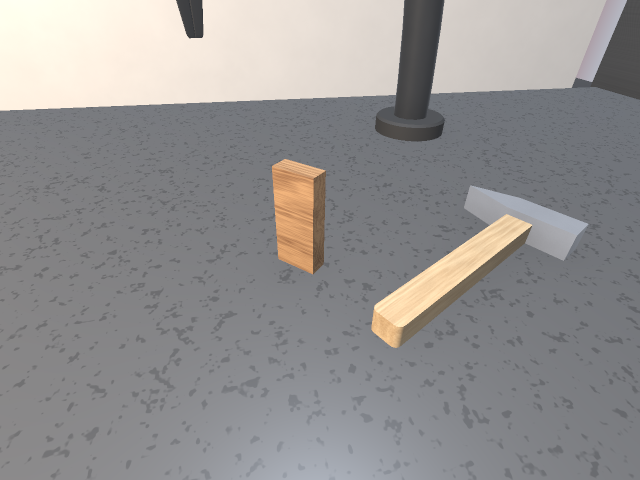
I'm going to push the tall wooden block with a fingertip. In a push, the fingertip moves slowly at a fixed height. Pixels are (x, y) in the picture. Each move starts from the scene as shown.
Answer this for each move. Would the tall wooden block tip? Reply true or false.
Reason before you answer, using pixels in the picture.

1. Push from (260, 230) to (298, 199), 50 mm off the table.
Center of mass: (299, 219)
The push is 50 mm up, and the edge of the base is 8 mm past the center of mass.
Tipping takes table friction over about 0.2, and most tables have more.
Answer: true

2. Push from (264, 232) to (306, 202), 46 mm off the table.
Center of mass: (299, 219)
The push is 46 mm up, and the edge of the base is 7 mm past the center of mass.
Tipping takes table friction over about 0.2, and most tables have more.
Answer: true
